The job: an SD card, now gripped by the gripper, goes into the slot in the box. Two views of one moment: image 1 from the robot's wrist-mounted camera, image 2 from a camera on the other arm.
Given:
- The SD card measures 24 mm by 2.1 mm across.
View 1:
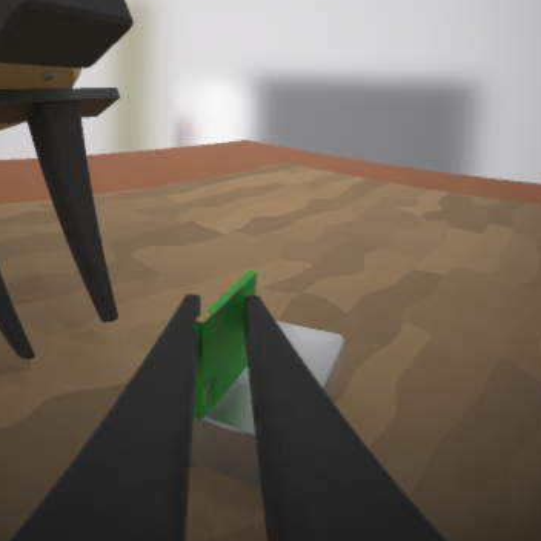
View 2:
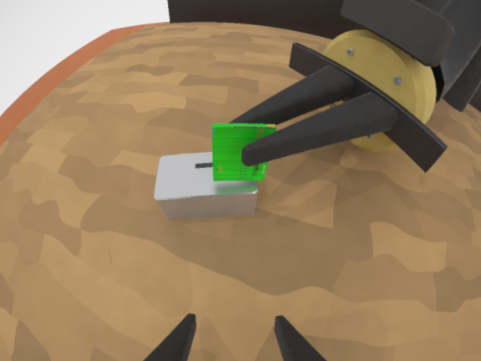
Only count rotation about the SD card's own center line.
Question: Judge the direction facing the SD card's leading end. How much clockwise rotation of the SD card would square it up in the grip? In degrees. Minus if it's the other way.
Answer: 30
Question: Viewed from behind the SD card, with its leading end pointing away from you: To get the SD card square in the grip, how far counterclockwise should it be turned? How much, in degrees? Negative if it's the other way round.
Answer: 30
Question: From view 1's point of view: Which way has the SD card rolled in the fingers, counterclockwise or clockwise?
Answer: Clockwise
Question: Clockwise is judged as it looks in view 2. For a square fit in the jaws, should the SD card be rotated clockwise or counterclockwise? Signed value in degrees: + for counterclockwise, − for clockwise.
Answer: 30
